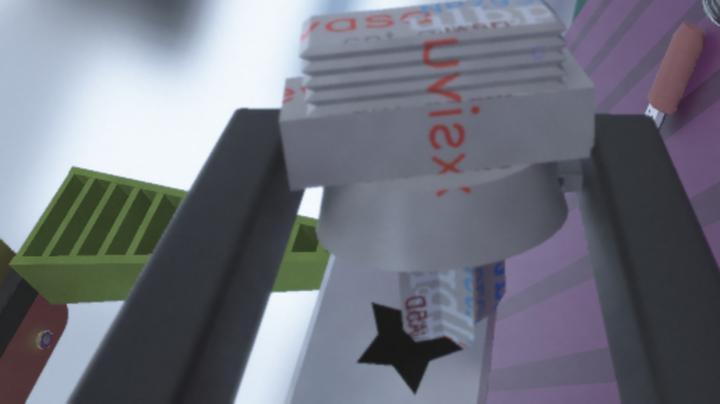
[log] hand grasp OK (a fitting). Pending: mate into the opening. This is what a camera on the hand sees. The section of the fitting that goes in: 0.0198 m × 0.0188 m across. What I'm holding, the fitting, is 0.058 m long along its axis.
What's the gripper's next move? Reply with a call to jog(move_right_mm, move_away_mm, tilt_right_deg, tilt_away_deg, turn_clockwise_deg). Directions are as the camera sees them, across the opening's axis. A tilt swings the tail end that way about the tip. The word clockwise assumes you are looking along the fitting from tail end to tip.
jog(-7.7, 1.0, 3, -19, 17)
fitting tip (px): (449, 318)
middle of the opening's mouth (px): (408, 339)
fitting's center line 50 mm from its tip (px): (431, 66)
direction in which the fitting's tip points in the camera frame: [0.08, 0.92, 0.40]
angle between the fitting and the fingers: 91.3 degrees
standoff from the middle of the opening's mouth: 10 mm
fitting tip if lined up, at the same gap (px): (406, 313)
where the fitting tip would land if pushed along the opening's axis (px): (448, 344)
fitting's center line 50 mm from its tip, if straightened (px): (454, 131)
